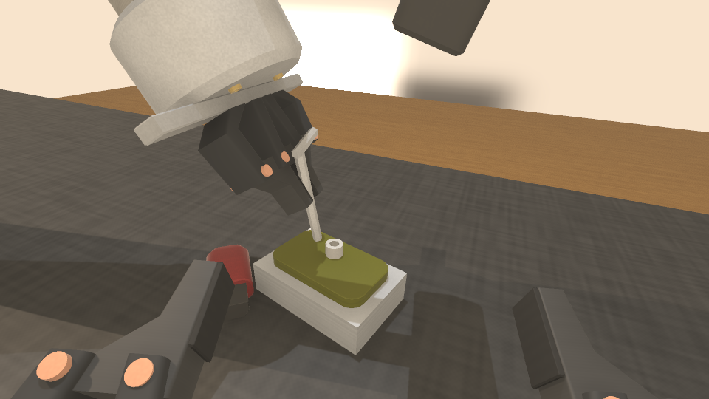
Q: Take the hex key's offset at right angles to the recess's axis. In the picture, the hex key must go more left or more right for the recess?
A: More right
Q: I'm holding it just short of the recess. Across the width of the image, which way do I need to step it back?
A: To the right.
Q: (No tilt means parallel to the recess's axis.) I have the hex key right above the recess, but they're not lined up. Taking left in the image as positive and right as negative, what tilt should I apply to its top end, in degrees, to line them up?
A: -8°
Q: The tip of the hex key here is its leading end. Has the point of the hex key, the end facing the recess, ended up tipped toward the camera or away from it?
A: Away from it
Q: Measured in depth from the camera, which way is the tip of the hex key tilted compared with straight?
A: Away from the camera
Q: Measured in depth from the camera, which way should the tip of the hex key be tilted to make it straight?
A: Toward the camera
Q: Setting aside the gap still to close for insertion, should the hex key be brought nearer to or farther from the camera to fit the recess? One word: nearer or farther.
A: nearer
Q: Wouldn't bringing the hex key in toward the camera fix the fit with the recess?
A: Yes
